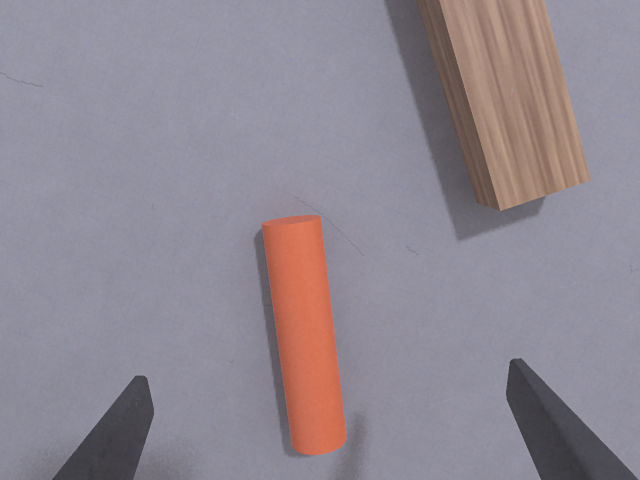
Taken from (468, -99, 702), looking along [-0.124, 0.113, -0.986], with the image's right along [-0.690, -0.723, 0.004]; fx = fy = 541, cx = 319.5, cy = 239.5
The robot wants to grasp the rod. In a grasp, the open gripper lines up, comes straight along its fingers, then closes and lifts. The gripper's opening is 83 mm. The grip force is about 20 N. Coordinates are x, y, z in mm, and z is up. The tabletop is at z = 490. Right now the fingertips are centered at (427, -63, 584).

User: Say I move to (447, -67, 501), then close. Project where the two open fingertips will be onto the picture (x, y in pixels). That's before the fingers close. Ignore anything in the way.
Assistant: (184, 252) and (404, 242)

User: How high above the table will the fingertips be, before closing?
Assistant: 11 mm

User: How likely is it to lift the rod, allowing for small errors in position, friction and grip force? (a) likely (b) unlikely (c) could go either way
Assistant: a
